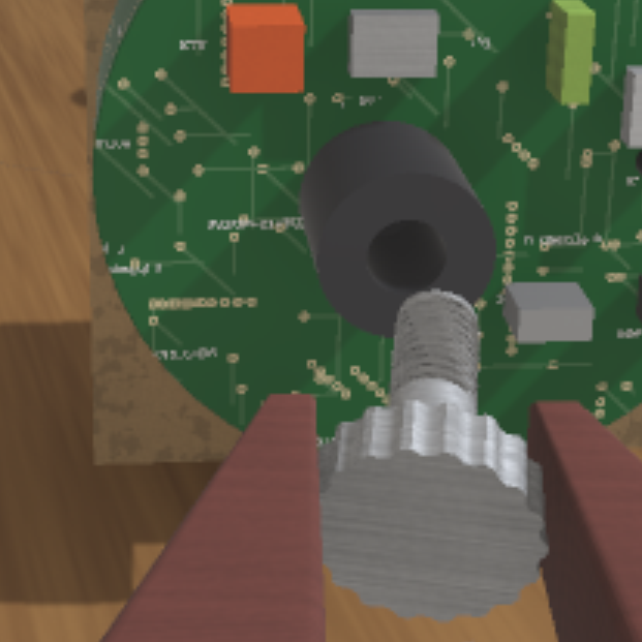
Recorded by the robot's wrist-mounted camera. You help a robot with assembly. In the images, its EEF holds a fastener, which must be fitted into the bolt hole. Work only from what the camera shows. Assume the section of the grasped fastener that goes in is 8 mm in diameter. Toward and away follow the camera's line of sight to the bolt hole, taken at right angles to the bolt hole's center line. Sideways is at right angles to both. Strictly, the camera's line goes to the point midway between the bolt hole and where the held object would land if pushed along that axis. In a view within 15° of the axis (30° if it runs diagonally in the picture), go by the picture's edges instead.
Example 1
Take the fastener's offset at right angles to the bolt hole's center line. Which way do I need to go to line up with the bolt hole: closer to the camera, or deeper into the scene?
Deeper into the scene.
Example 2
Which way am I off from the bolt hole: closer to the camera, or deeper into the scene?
Closer to the camera.
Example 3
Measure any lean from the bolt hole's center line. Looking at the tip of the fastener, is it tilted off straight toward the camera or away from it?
Toward
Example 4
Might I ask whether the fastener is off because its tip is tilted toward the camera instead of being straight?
Yes
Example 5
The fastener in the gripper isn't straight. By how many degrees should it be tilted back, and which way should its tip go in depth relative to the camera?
6.2°, tip away from the camera
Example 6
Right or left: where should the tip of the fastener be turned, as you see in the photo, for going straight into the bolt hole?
left
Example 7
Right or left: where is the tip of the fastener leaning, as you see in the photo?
right
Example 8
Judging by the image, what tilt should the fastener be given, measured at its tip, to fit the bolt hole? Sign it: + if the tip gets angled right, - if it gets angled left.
-17.1°
